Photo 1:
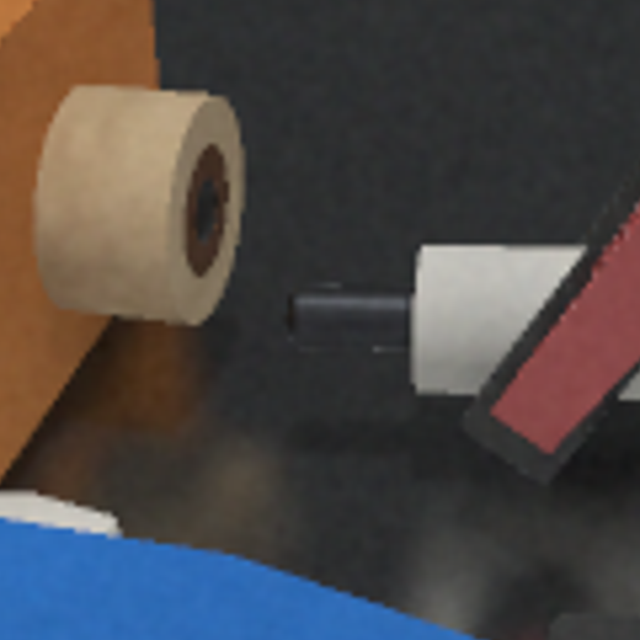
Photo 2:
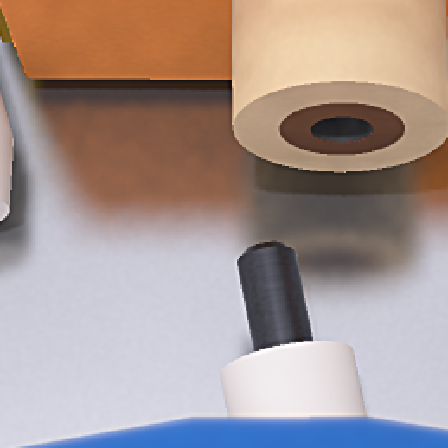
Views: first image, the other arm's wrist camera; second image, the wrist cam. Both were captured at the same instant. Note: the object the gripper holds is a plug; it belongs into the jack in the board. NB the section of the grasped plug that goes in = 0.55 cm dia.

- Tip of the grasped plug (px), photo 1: [289, 315]
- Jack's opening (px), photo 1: [206, 210]
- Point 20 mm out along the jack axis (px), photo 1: [431, 234]
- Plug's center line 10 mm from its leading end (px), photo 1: [408, 318]
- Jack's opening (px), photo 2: [342, 129]
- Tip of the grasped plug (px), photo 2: [264, 249]
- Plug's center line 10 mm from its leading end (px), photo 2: [285, 352]
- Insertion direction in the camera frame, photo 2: [-0.03, -0.98, 0.21]
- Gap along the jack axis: 10 mm
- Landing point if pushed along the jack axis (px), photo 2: [263, 151]
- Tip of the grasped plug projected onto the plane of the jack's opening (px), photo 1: [182, 303]
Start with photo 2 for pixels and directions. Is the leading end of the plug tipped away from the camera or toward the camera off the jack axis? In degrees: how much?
0°
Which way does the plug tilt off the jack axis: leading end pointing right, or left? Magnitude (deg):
10° left
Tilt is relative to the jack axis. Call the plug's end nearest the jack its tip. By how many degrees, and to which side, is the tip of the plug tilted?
10° to the left
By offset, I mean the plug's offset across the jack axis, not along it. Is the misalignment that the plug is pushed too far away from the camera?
Yes
